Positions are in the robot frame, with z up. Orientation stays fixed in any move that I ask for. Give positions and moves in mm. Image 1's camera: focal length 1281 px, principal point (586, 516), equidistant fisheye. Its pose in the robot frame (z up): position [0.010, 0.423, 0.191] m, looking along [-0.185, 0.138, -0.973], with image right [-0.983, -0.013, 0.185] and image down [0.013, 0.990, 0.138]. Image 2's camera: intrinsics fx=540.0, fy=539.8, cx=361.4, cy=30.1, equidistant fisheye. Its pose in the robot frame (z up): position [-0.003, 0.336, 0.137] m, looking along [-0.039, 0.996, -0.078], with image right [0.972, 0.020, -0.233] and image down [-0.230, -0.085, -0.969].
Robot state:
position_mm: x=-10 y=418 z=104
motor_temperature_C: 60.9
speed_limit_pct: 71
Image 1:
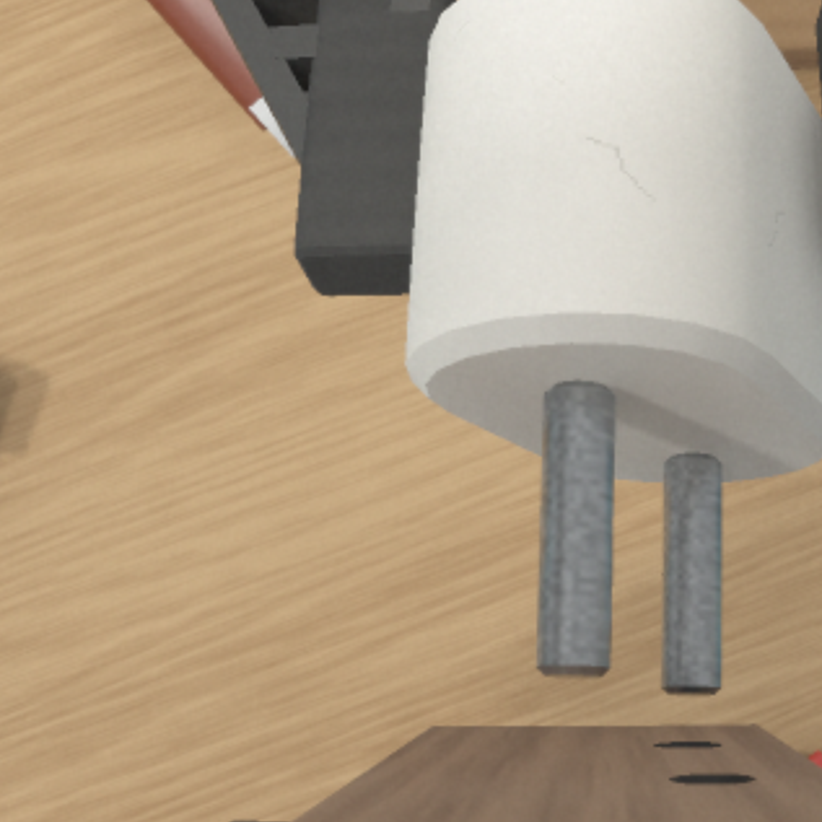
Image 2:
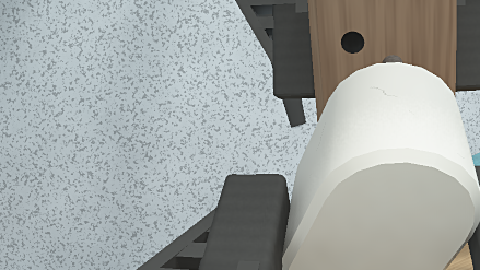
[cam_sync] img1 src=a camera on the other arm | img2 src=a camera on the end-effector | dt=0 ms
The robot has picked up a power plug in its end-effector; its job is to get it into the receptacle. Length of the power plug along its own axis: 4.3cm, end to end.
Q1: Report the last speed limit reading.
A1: 71%
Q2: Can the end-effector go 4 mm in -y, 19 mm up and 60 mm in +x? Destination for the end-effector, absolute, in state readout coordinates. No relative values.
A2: x=50 y=414 z=123
